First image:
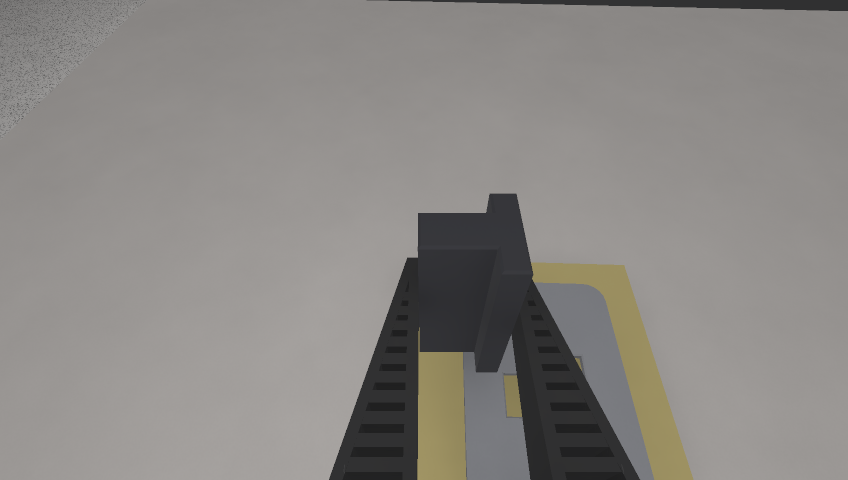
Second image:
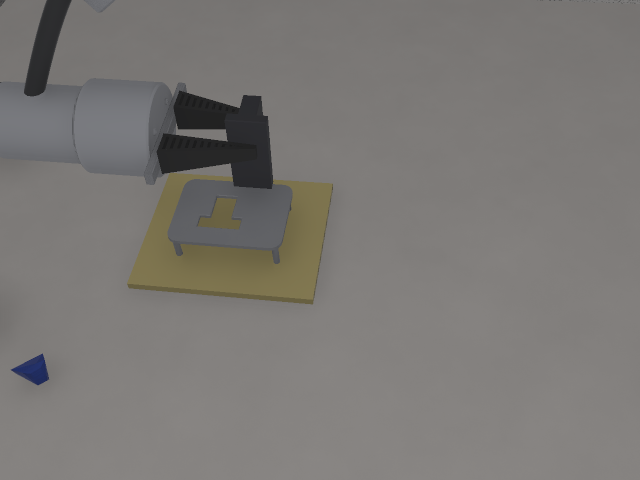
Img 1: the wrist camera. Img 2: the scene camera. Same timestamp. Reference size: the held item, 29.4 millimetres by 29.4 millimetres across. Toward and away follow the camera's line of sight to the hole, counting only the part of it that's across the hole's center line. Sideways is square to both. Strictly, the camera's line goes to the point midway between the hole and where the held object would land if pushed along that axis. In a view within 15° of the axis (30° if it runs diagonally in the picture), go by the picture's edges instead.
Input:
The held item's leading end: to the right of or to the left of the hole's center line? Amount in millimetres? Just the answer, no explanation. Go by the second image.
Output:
30.6 mm right
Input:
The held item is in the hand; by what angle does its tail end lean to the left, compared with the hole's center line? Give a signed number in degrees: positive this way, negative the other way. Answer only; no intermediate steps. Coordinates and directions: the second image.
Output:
-2.2
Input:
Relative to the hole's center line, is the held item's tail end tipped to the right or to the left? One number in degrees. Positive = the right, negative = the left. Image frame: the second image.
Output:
+2.2
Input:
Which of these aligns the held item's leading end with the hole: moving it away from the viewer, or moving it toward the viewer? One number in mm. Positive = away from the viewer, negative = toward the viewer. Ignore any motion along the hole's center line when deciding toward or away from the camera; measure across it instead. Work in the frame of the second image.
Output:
-26.3
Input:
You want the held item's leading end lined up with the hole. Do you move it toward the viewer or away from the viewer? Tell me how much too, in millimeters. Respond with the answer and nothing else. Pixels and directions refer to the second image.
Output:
26.3 mm toward
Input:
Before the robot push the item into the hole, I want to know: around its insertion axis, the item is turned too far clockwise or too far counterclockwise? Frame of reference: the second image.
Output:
Too far counterclockwise
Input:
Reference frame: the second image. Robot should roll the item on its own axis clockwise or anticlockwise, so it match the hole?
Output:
clockwise
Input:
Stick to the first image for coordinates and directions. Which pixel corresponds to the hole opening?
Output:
(547, 395)
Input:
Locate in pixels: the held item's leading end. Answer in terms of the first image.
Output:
(456, 337)
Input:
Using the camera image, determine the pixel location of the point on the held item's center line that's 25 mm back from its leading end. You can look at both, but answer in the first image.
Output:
(460, 305)
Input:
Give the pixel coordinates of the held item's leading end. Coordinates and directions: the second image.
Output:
(255, 174)
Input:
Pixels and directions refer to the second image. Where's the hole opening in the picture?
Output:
(222, 211)
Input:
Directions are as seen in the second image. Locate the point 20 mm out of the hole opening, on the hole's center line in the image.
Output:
(218, 193)
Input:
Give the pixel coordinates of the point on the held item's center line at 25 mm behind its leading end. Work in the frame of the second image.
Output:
(253, 151)
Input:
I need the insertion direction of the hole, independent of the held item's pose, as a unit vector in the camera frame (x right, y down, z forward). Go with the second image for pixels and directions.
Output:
[0.05, 0.65, 0.76]
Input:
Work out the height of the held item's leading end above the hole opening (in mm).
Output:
5.7
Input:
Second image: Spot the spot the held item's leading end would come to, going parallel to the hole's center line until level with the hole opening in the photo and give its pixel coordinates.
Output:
(256, 180)
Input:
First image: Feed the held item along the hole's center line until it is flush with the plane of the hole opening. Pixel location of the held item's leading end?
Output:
(455, 342)
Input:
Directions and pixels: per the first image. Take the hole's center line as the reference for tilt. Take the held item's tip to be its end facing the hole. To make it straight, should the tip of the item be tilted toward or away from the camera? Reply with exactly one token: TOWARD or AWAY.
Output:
AWAY
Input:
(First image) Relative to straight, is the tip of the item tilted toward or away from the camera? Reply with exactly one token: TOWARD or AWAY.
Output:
TOWARD
